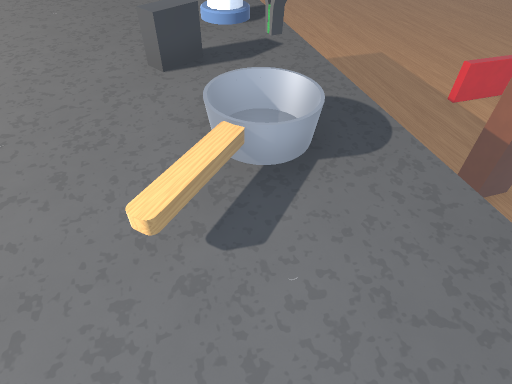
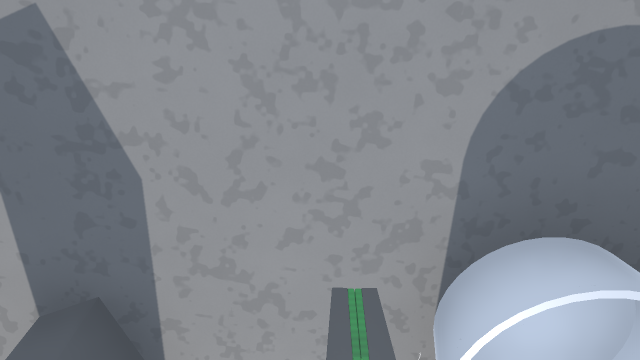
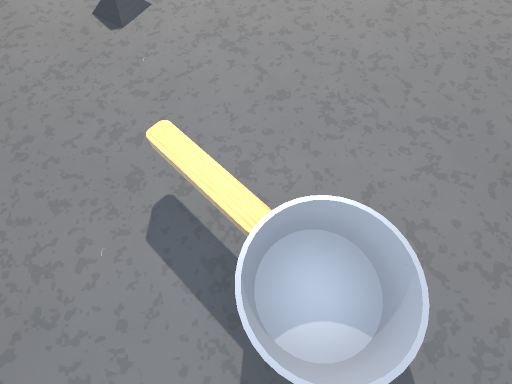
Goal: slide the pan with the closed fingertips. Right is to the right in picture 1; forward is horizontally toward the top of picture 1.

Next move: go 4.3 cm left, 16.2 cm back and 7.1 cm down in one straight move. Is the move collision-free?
No.
